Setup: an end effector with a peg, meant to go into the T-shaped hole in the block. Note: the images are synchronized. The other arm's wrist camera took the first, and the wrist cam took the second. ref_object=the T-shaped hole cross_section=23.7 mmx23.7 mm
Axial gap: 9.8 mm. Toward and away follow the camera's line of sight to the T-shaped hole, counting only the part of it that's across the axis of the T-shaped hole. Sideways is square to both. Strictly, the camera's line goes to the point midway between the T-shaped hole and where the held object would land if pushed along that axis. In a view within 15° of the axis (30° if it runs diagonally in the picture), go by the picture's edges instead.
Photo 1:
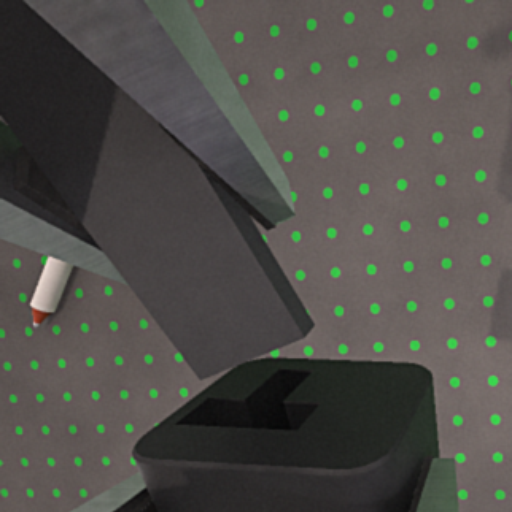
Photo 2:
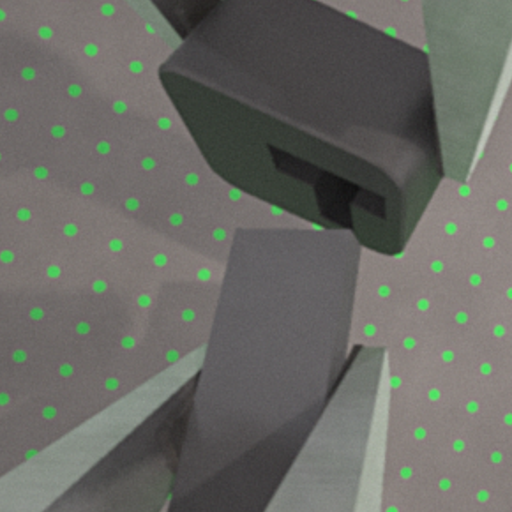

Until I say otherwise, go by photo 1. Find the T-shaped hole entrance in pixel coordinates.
(269, 395)
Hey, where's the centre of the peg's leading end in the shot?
(271, 339)
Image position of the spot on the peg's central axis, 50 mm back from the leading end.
(97, 72)
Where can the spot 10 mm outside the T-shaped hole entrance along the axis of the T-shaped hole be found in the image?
(256, 351)
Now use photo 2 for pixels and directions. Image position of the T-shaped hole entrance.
(332, 200)
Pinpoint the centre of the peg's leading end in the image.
(313, 252)
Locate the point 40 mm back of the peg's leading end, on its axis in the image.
(276, 460)
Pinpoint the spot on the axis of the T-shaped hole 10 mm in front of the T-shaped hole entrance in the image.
(306, 240)
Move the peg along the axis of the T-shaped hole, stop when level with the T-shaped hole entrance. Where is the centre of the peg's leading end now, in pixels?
(336, 214)
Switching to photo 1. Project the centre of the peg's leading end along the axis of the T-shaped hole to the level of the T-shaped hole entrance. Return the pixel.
(282, 381)
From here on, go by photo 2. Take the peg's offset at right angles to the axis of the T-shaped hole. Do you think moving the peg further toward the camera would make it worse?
No
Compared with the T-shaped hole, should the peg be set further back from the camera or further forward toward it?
Further forward
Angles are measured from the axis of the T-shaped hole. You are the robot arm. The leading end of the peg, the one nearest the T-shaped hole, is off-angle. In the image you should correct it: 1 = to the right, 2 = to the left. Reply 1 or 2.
1
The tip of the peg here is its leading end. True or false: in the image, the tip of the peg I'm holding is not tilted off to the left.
False
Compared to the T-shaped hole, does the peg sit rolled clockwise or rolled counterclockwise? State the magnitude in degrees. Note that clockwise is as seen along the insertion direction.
Counterclockwise, 12°
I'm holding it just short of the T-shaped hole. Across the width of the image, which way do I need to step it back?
To the left.
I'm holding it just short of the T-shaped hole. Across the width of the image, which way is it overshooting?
To the right.
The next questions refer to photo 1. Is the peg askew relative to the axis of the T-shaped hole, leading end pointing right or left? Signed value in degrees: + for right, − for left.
+17
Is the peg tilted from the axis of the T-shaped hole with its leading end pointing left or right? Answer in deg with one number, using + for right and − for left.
+17
